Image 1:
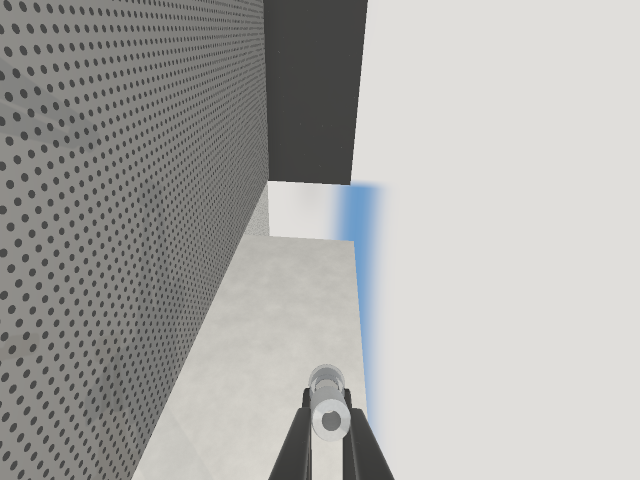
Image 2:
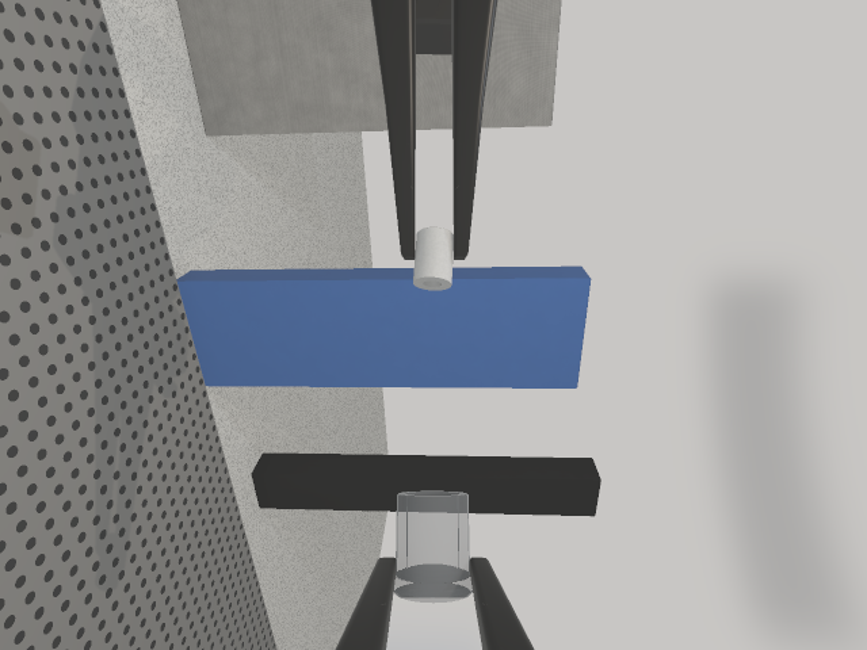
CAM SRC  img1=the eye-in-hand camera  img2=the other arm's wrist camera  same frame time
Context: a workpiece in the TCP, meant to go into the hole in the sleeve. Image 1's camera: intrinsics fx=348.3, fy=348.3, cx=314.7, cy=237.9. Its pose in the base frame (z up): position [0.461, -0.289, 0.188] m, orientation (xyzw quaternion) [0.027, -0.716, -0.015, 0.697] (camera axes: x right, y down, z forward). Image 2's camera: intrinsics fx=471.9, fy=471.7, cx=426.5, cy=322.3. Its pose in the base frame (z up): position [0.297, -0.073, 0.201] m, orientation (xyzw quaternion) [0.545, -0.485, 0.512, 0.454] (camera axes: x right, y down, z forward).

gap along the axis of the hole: 65.5 mm
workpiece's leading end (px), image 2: [432, 284]
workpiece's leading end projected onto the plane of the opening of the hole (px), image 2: [432, 490]
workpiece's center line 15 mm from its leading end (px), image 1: [330, 417]
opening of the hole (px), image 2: [432, 493]
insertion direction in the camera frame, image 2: [0.00, 0.96, -0.27]
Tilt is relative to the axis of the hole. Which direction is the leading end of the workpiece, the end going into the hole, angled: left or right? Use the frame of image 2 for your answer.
left
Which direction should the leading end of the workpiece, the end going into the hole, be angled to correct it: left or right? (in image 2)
right
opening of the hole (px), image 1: [326, 392]
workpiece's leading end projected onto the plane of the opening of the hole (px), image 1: [327, 369]
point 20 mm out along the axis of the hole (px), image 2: [432, 419]
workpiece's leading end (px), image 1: [327, 404]
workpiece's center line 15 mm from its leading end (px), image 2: [434, 243]
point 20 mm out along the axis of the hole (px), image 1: [326, 403]
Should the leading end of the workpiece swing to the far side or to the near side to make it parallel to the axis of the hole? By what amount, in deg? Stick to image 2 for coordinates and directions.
0 degrees
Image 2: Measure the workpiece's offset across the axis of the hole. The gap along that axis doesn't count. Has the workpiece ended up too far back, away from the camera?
Yes
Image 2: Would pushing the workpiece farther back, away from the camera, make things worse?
Yes
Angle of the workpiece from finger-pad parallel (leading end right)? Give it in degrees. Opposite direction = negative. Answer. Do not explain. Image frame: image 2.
-4
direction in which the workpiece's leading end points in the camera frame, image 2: [-0.06, 0.96, -0.27]
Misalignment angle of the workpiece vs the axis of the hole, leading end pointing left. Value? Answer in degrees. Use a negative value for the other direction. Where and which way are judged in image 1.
4
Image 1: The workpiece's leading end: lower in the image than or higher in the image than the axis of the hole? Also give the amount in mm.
higher, 12.2 mm
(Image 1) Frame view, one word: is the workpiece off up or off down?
up
